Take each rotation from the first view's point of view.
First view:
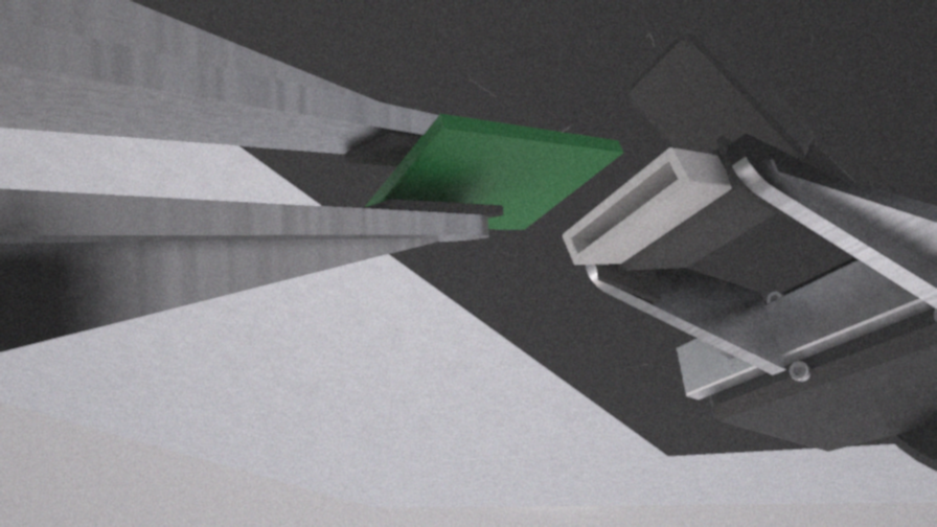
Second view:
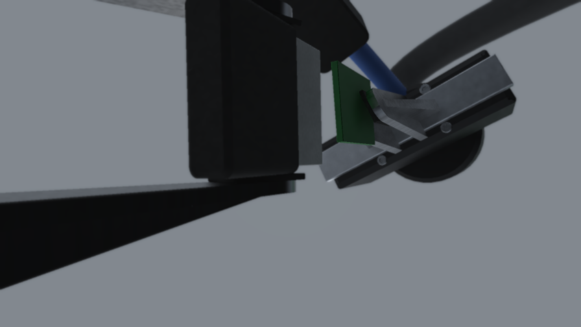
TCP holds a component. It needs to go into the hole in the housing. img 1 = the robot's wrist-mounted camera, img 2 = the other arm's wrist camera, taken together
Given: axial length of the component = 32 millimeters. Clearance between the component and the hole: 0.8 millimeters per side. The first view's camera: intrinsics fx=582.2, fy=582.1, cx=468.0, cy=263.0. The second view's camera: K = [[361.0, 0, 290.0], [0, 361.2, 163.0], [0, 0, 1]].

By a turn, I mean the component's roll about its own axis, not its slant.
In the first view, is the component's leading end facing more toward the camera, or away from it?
Away
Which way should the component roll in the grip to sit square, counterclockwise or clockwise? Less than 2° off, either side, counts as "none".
Clockwise
